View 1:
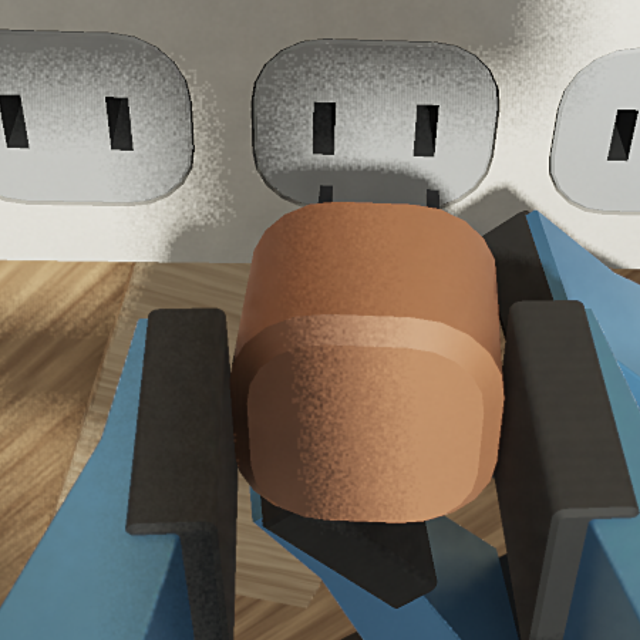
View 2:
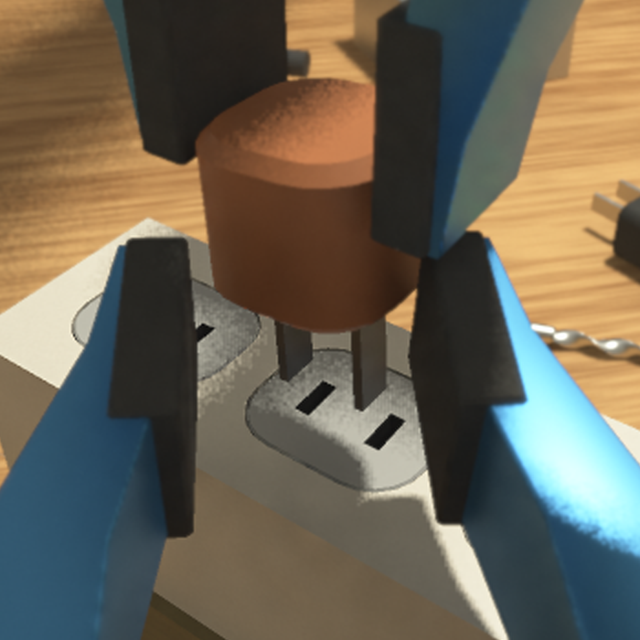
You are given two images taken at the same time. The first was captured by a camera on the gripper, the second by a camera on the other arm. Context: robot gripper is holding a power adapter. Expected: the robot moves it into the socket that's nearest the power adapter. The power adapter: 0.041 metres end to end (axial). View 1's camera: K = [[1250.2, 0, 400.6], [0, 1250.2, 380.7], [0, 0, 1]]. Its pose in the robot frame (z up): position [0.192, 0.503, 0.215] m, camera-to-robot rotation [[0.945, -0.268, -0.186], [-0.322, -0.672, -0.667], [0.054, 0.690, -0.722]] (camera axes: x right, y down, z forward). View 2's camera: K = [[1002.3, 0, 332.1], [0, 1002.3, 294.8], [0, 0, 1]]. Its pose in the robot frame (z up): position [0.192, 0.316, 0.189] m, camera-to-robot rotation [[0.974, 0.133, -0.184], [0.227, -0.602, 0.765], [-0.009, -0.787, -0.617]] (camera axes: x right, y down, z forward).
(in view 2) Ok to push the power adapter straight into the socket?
Not yet. Swing the power adapter's back end 2° to the right and 5° toward the viewer, pivoting on its tip. Move the power adapter 2 mm to the right and 4 mm away from the viewer. Then push it straight in.
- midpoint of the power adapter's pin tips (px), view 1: (379, 208)
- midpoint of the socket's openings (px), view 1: (375, 130)
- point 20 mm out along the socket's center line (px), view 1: (382, 226)
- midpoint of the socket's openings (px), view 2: (349, 414)
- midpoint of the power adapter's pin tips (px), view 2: (333, 385)
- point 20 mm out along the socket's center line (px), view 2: (350, 311)
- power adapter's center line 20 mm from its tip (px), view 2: (326, 265)
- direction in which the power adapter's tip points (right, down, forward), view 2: [0.04, 0.84, 0.55]
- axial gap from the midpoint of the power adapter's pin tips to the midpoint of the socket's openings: 10 mm
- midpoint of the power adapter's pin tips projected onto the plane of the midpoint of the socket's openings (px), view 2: (333, 433)
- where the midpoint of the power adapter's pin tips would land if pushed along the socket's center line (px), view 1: (376, 162)
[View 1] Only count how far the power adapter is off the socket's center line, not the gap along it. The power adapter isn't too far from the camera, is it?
Yes, it is.
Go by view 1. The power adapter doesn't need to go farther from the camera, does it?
No, it doesn't.
